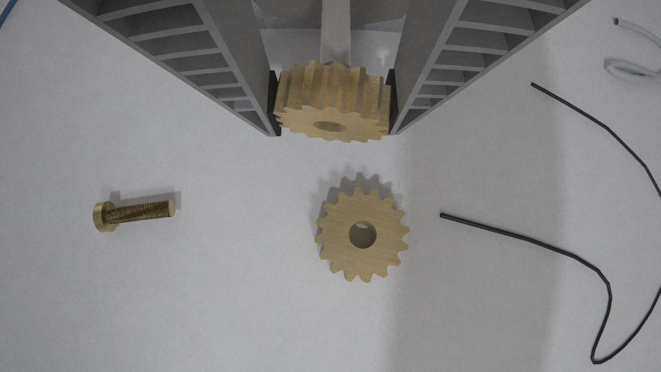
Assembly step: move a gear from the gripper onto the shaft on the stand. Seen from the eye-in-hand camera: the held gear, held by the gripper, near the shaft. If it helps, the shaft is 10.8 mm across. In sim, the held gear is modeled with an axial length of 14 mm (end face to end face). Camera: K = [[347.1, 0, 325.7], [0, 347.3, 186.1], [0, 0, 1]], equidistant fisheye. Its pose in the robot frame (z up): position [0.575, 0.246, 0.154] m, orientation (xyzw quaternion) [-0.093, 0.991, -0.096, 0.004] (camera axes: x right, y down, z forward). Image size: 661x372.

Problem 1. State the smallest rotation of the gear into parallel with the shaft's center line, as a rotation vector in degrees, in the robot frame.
[4, 1, 7]

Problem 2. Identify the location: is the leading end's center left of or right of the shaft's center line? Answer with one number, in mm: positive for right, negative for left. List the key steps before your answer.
Leading end at [335, 87], shaft at [335, 69]
Gap along the axis ≈ 7.2 mm
Pushed straight on, it lands at [335, 69]
Its miss has a component of 0.3 px right
Scale that way ≈ 2.86 px/mm
Offset = 0.3 / 2.86 = 0.1 mm
Answer: 0.1

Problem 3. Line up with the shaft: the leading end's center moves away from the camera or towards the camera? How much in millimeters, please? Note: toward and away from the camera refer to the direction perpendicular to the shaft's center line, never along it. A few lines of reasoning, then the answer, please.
Leading end at [335, 87], shaft at [335, 69]
Gap along the axis ≈ 7.2 mm
Pushed straight on, it lands at [335, 69]
Its miss has a component of 0.0 px away from the camera
Scale that way ≈ 1.42 px/mm
Offset = 0.0 / 1.42 = 0.0 mm
Answer: 0.0 mm

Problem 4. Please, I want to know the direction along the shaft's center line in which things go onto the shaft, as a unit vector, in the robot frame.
[0.16, -0.99, 0.00]

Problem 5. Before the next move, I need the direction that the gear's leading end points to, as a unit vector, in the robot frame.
[0.05, -1.00, 0.08]

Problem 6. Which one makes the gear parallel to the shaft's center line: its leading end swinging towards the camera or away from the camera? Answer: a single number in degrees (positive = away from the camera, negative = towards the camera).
4

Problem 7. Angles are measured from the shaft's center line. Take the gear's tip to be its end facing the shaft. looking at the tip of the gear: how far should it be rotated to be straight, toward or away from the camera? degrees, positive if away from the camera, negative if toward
+4°

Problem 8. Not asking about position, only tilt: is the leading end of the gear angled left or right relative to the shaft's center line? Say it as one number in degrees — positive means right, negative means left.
7

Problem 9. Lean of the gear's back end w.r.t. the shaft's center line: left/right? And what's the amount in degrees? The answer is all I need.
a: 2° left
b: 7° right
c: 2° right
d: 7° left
d

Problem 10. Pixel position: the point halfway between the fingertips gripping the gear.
[332, 115]

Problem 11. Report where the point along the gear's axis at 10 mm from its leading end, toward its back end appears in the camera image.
[331, 114]

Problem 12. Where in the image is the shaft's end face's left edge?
[319, 68]

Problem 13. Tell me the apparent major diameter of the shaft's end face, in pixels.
31 px

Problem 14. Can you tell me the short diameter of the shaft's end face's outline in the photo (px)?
15 px

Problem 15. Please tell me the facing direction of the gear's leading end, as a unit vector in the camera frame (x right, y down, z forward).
[0.14, -0.98, 0.11]
